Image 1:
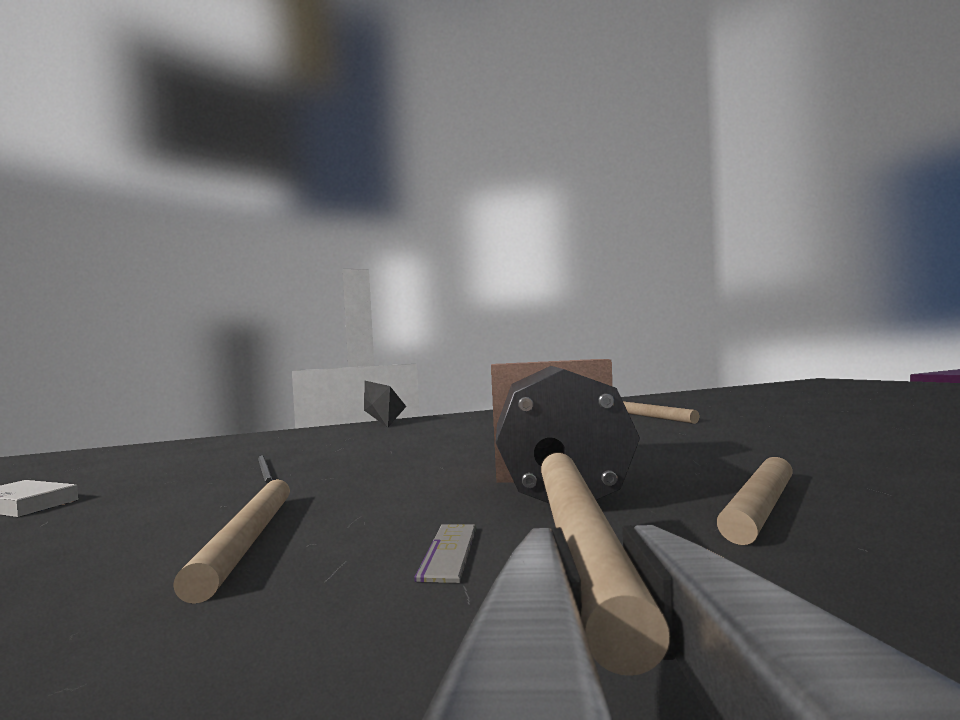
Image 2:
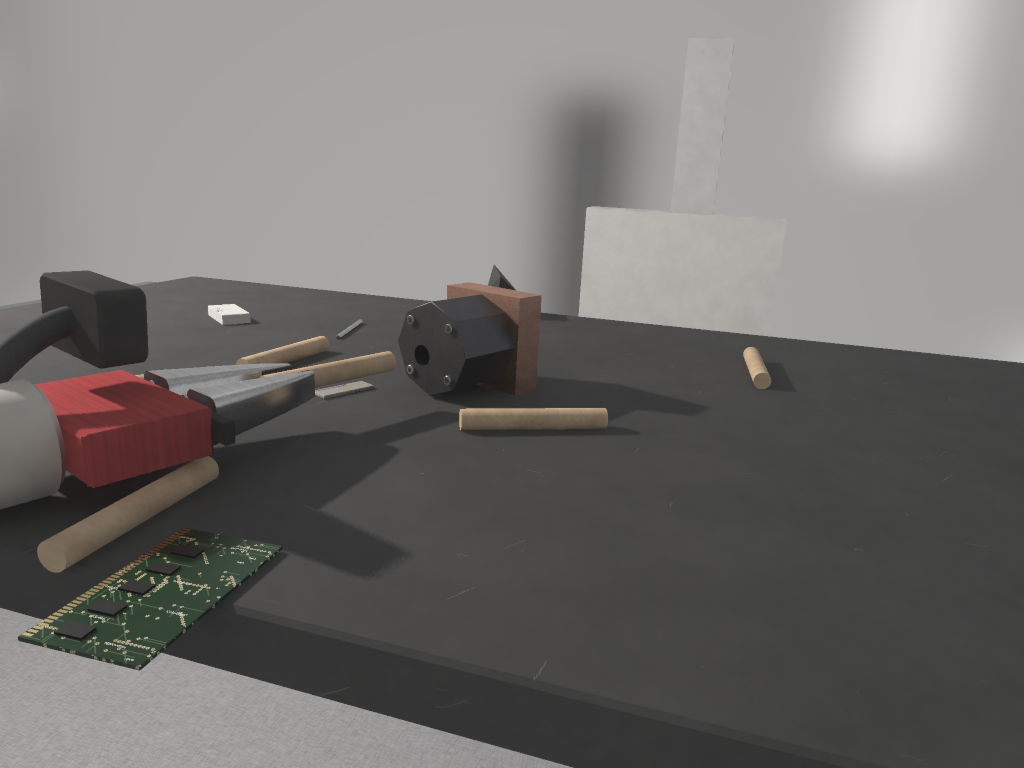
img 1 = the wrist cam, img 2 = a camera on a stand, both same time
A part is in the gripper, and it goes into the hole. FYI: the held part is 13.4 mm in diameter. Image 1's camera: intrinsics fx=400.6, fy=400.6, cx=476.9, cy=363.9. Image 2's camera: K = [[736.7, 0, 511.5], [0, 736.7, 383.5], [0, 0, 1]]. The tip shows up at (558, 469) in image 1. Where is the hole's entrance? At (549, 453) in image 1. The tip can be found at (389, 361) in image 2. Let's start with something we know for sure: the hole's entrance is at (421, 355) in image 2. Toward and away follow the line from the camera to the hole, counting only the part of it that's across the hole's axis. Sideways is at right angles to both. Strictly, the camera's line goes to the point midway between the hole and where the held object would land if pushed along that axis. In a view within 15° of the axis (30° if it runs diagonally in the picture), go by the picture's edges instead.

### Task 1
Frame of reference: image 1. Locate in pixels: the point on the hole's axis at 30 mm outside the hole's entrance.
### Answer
(558, 472)

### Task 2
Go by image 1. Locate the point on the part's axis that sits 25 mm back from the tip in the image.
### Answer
(567, 491)

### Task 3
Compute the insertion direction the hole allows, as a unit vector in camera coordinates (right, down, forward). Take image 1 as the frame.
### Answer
[0.06, -0.03, 1.00]

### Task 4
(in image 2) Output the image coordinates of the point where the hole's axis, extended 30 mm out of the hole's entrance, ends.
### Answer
(388, 362)

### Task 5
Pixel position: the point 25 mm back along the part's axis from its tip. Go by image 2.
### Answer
(359, 367)

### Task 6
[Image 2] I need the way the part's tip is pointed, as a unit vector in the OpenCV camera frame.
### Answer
[0.65, -0.18, 0.73]

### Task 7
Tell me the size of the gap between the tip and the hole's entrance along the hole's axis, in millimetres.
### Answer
29.3

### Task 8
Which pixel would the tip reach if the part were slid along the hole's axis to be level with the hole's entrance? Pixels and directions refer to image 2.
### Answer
(421, 354)

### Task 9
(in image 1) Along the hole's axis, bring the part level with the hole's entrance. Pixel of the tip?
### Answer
(549, 451)

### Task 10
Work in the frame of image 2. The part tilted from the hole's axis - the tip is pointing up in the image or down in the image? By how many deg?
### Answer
0 degrees

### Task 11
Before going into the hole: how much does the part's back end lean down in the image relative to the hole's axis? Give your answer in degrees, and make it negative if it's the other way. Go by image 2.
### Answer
0

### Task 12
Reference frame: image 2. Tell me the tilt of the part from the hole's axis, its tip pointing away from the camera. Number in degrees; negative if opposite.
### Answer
-1
